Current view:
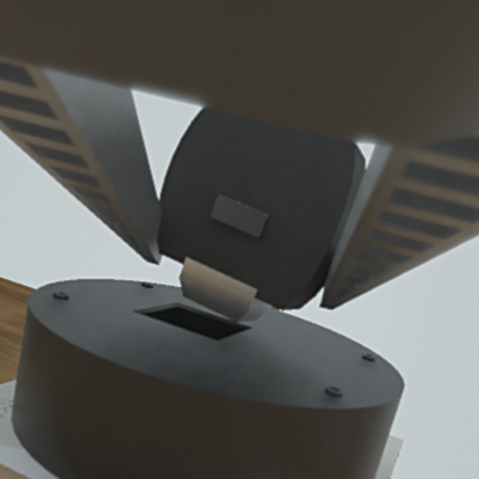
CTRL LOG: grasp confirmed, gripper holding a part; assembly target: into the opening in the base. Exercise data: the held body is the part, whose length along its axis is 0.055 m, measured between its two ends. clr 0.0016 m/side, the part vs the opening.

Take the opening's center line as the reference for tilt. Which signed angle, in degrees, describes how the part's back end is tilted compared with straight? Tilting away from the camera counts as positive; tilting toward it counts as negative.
+2°
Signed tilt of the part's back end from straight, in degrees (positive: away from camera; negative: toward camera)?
+2°
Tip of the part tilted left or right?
Left
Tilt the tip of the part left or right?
Right
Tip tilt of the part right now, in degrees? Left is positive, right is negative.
+9°
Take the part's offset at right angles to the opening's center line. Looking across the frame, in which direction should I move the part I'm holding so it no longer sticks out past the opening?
To the left.
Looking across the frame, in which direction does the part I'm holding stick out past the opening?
To the right.
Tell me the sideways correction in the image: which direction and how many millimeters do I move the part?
Left, 6.5 mm
